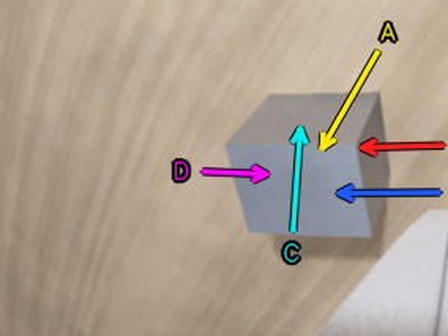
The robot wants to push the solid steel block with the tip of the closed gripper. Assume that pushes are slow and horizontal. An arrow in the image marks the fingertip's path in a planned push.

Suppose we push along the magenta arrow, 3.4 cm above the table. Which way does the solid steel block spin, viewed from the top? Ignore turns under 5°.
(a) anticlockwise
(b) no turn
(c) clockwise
b
